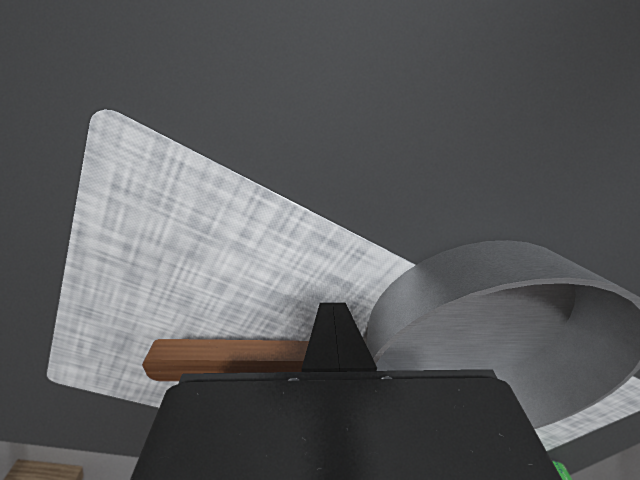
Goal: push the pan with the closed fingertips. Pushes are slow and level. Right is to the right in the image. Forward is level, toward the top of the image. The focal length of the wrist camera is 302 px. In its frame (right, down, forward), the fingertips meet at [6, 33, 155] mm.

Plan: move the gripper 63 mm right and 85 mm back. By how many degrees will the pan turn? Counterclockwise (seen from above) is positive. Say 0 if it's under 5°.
32
